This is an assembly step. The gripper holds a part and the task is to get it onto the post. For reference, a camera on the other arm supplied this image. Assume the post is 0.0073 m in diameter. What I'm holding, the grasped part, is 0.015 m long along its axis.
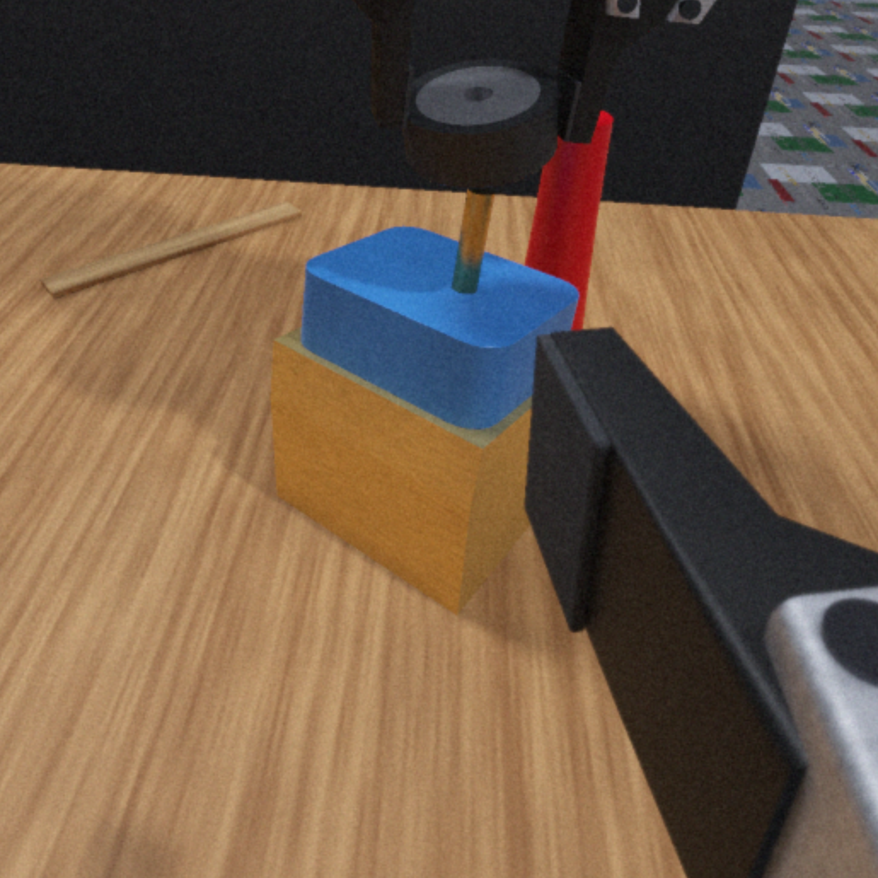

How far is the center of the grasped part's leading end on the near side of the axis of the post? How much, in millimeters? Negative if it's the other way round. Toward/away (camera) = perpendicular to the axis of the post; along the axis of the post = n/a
2
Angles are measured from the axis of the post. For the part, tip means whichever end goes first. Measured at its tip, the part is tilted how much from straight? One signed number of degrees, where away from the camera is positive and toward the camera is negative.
+17°
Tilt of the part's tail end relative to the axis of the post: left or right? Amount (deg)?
12 degrees left
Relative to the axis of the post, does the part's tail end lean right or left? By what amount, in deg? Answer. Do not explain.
12 degrees left
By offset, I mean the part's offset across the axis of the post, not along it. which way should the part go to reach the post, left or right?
right
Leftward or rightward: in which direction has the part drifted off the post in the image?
Leftward
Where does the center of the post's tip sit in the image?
(481, 190)
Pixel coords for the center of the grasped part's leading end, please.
(480, 148)
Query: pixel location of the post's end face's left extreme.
(467, 188)
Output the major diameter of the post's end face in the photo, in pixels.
28
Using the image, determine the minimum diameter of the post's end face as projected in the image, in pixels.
8
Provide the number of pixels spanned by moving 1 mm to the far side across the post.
1.2
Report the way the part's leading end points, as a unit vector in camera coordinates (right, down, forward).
[0.15, 0.75, 0.65]
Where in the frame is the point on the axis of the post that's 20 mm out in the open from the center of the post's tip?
(494, 115)
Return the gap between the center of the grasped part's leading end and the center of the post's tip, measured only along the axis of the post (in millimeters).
12
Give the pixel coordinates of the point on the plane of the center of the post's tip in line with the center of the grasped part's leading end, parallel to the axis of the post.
(473, 192)
